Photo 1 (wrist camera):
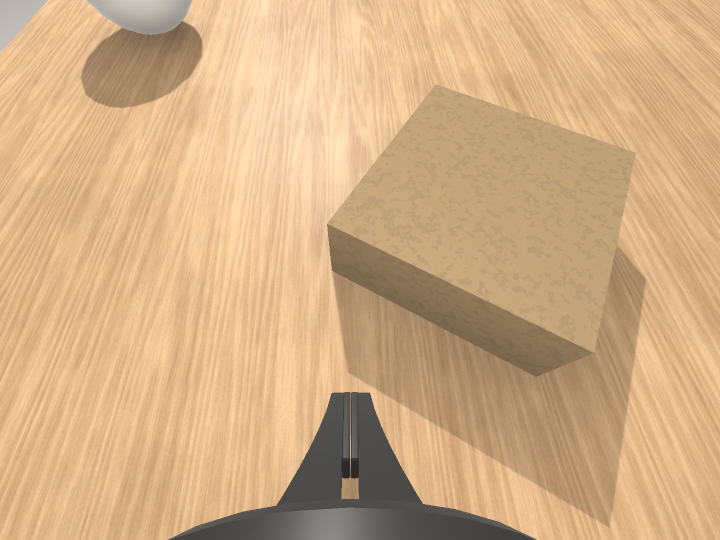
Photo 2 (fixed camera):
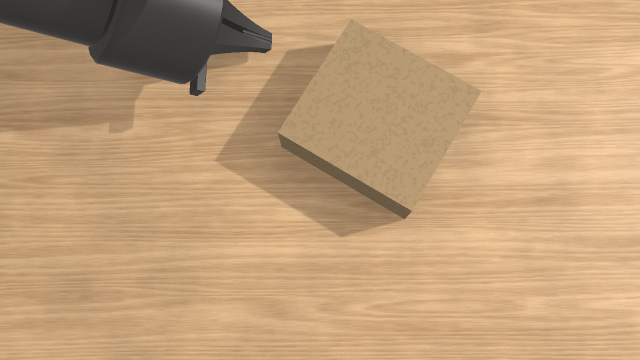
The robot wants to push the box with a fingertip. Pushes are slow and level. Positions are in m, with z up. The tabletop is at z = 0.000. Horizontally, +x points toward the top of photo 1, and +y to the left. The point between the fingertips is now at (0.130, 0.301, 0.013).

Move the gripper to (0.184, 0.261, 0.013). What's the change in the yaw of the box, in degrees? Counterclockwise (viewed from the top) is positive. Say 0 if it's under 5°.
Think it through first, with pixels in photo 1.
The push goes from (350, 400) to (452, 254).
In photo 1, it goes mostly up.
The center of mass is at (479, 213). Projected to the push's height, it's at (477, 218).
The push's line passes through the center of mass.
Pushing up, through the center of mass, slides it with almost no turn.
Answer: 0

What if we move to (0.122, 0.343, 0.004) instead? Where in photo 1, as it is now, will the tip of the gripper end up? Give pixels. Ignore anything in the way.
(219, 429)

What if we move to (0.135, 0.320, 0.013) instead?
(289, 381)

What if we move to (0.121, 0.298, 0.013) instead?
(360, 432)

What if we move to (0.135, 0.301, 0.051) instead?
(350, 348)

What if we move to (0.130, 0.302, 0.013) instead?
(346, 400)
